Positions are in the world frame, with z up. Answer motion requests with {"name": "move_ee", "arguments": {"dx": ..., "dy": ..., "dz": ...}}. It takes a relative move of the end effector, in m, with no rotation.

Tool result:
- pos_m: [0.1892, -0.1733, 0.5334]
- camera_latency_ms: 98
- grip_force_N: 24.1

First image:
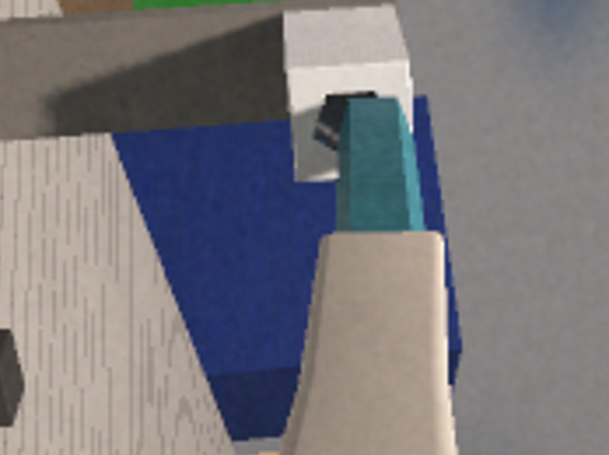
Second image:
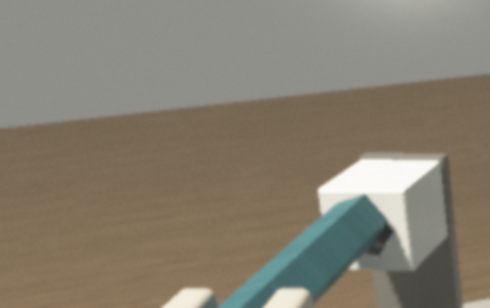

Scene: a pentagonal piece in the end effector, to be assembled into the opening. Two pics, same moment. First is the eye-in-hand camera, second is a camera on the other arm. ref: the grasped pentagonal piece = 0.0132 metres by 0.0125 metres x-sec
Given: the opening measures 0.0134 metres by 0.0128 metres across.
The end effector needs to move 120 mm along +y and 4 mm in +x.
{"name": "move_ee", "arguments": {"dx": 0.0040, "dy": 0.1200, "dz": 0.0000}}
